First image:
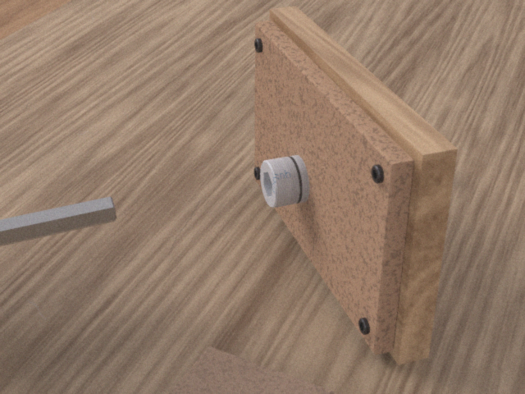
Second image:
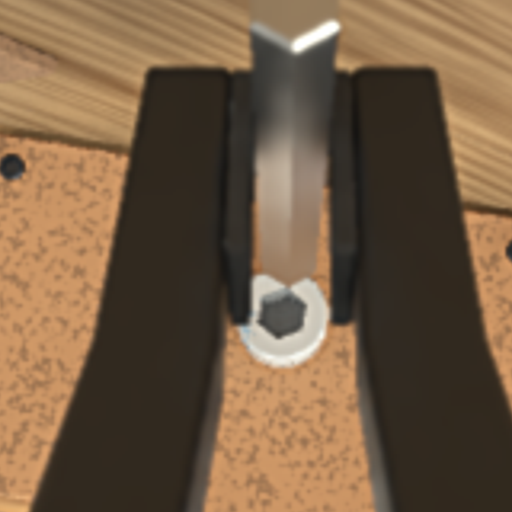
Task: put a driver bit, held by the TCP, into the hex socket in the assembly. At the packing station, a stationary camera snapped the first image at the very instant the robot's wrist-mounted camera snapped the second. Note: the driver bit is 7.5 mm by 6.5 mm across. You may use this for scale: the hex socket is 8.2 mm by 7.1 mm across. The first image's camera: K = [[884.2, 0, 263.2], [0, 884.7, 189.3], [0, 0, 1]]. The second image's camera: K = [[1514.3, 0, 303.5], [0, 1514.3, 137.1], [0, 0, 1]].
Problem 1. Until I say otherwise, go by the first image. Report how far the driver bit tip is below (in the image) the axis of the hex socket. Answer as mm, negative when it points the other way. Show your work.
Tip at (114, 208), hex socket at (267, 184)
Gap along the axis ≈ 44.3 mm
Pushed straight in, it lands at (266, 182)
Its miss has a component of 2.4 px up in the image
Scale that way ≈ 3.48 px/mm
Offset = 2.4 / 3.48 = 0.7 mm
Answer: -0.7

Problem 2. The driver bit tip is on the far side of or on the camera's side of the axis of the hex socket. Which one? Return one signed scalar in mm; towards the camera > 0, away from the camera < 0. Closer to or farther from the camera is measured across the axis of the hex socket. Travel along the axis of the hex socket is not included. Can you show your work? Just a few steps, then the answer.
Tip at (114, 208), hex socket at (267, 184)
Gap along the axis ≈ 44.3 mm
Pushed straight in, it lands at (266, 182)
Its miss has a component of 1.2 px away from the camera
Scale that way ≈ 1.03 px/mm
Offset = 1.2 / 1.03 = 1.2 mm
Answer: -1.2

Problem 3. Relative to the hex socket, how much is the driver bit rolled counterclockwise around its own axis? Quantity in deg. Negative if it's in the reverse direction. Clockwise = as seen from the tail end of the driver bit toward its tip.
10

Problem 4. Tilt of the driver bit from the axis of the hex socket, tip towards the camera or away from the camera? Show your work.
If it were straight, the driver bit would be seen about 83° from end-on
It's seen about 84° from end-on
Its tail end leans 84 - 83 = 1° away from the camera, so its tip points towards the camera
Answer: towards

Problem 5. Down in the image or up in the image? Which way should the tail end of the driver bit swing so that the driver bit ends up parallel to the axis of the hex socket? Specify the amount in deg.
2° up

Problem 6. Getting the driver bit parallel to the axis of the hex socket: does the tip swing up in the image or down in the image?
down
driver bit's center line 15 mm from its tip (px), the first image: (59, 220)
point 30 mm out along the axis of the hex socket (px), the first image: (166, 202)
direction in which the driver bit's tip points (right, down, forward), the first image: [0.94, -0.21, 0.27]
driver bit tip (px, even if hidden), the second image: (288, 258)
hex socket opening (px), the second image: (281, 313)
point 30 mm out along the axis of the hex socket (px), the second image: (279, 277)
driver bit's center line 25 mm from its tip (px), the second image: (290, 204)
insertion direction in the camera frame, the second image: [0.00, 0.27, 0.96]
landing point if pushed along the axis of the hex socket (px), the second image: (290, 314)
